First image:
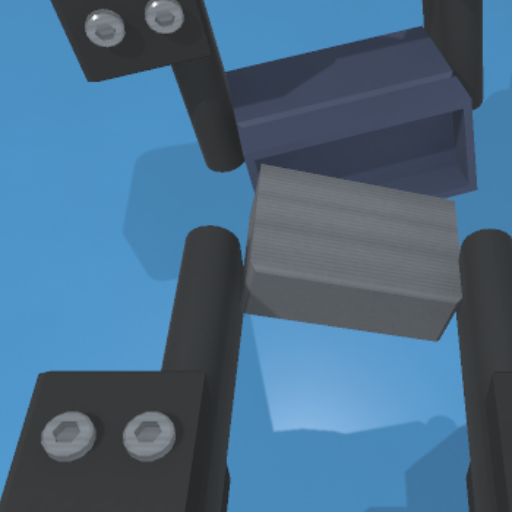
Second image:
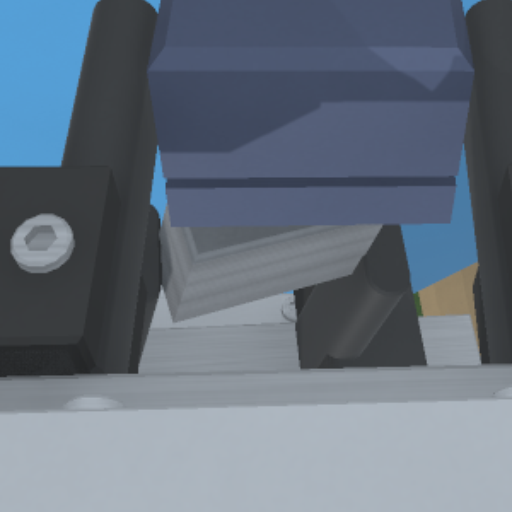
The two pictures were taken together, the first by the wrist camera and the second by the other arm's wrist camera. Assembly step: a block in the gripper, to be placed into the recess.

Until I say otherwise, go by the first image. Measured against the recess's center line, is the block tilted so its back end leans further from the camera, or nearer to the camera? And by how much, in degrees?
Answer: 5.5 degrees further
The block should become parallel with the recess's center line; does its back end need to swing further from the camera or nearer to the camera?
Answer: Nearer
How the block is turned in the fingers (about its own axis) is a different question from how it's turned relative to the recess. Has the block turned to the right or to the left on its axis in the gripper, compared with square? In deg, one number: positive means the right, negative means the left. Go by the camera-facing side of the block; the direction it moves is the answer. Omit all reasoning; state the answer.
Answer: +13.6
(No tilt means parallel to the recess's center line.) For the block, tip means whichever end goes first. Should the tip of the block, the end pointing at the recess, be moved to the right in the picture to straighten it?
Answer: No
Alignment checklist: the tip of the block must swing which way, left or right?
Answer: left
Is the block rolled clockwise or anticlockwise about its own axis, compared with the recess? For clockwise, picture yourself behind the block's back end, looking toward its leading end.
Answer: Clockwise
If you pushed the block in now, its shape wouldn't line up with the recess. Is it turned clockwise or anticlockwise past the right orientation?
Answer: It's turned clockwise past it.
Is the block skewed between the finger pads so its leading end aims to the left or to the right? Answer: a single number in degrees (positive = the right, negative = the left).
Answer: 0.0
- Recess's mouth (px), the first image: (367, 173)
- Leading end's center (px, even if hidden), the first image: (351, 204)
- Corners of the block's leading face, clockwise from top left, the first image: (267, 165), (446, 199), (427, 238), (257, 208)
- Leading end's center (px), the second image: (283, 201)
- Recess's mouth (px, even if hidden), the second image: (312, 172)
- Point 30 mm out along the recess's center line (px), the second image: (312, 297)
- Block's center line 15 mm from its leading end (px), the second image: (261, 252)
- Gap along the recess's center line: 6.5 mm
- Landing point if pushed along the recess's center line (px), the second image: (282, 171)
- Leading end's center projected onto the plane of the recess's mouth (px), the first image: (343, 180)
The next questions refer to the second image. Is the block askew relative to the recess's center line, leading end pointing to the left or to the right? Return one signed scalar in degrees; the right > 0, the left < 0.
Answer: +13.7
